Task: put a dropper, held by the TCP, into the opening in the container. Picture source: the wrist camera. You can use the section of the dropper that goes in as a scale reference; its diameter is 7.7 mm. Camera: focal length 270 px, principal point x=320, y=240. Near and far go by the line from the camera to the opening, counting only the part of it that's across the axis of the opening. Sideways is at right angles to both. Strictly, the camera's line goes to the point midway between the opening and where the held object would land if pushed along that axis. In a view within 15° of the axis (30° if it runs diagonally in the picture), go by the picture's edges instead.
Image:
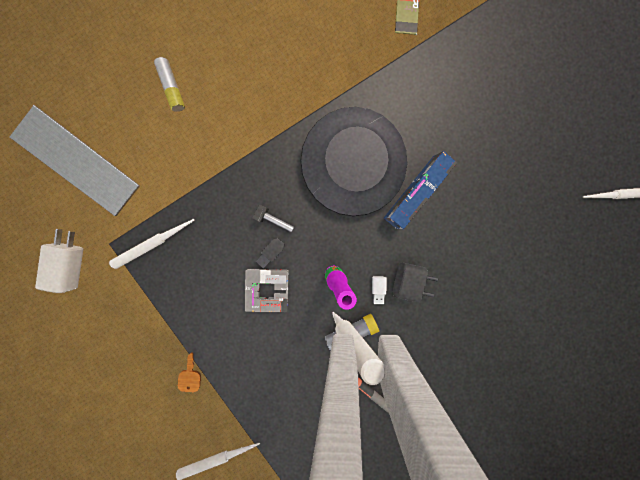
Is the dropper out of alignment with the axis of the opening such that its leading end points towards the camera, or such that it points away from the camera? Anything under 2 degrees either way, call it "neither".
away

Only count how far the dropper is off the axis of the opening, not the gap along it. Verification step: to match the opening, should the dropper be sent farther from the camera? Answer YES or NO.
NO

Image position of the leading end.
x=333, y=312

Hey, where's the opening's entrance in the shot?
x=347, y=300

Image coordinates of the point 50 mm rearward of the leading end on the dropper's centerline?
x=346, y=333

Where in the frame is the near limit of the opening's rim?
x=345, y=295

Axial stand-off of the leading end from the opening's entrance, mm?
2.0 mm

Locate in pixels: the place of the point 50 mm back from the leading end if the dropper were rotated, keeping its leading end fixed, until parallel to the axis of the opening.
x=341, y=340

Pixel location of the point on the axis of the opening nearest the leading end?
x=347, y=301

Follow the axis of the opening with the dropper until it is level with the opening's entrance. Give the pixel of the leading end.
x=332, y=312
